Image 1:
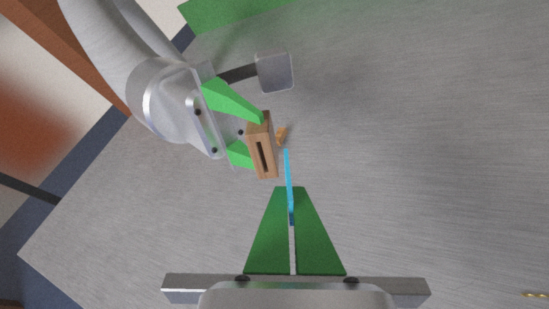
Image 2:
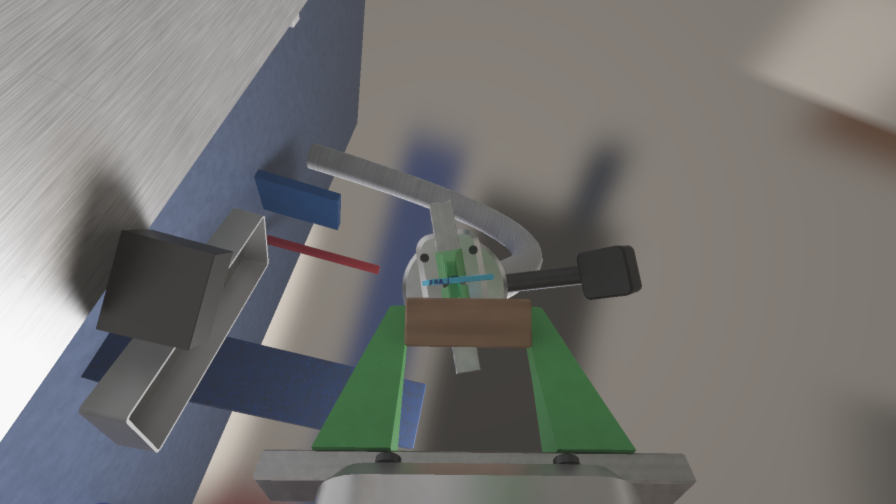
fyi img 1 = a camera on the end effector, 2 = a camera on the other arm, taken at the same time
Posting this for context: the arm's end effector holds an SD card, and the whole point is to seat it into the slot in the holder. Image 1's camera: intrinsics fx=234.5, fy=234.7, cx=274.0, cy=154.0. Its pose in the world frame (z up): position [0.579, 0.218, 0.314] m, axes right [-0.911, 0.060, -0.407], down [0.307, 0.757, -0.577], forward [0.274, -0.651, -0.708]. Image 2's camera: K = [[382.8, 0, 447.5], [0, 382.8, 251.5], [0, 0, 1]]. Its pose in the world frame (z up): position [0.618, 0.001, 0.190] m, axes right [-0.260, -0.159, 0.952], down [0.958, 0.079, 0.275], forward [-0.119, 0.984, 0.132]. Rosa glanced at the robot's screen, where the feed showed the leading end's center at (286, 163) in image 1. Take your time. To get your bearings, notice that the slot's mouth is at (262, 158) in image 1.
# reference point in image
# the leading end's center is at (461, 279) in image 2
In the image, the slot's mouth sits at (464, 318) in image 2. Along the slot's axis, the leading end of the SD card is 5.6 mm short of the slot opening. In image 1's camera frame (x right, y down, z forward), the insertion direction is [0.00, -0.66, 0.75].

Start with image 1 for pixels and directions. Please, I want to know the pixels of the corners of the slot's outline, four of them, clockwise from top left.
(256, 142), (260, 141), (269, 172), (265, 173)

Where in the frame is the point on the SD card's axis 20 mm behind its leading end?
(289, 193)

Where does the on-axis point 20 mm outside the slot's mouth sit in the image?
(261, 184)

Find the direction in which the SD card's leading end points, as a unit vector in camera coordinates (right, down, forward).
[-0.04, -0.75, 0.67]

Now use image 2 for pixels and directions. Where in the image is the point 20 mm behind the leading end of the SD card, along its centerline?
(453, 280)

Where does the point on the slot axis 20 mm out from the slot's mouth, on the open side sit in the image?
(461, 315)

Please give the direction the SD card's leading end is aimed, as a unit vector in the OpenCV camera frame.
[0.14, -0.09, -0.99]

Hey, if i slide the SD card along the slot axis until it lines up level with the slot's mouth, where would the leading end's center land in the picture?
(462, 278)

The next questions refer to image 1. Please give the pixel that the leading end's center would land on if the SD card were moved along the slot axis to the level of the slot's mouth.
(285, 156)

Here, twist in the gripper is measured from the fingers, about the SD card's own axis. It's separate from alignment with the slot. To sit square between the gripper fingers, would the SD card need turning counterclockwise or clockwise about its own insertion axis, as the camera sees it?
Clockwise

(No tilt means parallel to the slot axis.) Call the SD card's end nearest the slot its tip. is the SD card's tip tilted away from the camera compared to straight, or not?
no

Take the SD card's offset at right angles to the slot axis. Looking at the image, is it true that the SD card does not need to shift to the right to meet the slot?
Yes

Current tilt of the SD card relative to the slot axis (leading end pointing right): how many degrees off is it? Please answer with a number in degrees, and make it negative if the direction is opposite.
-3

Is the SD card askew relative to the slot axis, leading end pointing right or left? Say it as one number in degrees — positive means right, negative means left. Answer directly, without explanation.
-3

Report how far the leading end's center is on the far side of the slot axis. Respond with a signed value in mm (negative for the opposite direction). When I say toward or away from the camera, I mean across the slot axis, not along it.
-1.7

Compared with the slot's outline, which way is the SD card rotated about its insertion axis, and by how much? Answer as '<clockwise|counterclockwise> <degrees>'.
clockwise 6

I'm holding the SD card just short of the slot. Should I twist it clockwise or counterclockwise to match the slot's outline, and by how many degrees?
Counterclockwise, 6 degrees.

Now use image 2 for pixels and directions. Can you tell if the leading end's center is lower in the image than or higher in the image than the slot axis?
Higher
